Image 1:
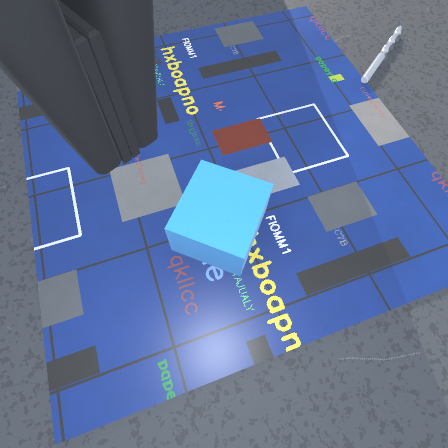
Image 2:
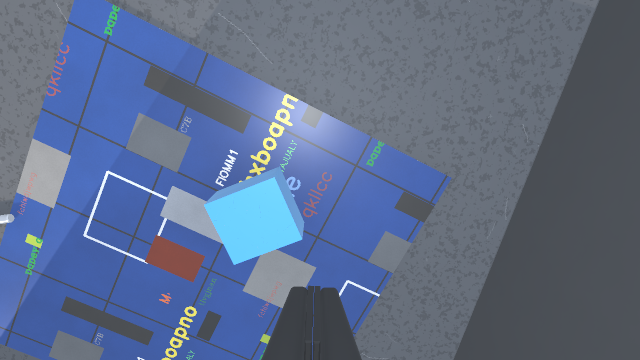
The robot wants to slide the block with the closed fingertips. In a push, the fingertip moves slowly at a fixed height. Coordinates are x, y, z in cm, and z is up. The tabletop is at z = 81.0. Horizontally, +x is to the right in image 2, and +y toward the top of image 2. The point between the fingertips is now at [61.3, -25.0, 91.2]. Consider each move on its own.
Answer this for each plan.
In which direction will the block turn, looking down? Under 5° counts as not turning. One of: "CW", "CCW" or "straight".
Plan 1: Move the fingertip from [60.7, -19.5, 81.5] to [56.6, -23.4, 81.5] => CCW
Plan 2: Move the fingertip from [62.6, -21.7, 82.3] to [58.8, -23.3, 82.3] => CCW
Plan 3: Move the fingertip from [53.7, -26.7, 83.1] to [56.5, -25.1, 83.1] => straight
